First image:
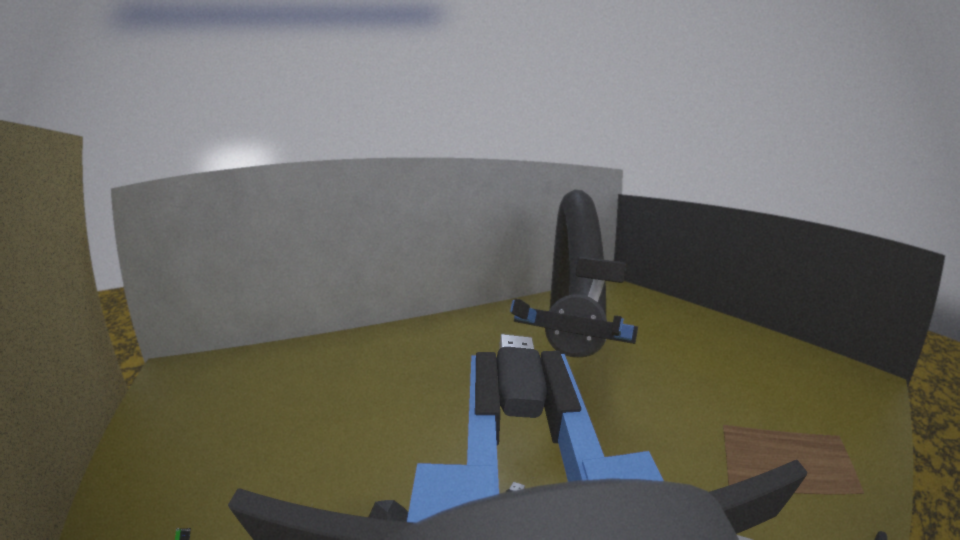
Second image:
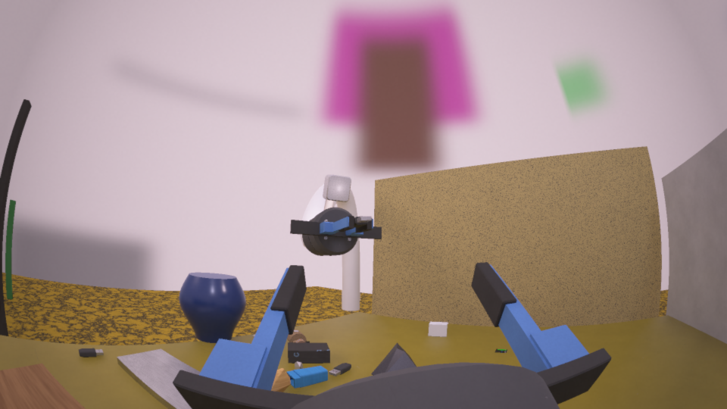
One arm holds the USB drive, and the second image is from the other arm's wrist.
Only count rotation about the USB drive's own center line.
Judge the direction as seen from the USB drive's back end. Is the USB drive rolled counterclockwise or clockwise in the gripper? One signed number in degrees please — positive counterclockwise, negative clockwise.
-7
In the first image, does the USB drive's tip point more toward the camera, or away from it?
Away
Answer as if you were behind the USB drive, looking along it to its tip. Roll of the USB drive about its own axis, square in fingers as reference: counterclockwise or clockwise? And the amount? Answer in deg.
Clockwise, 7°
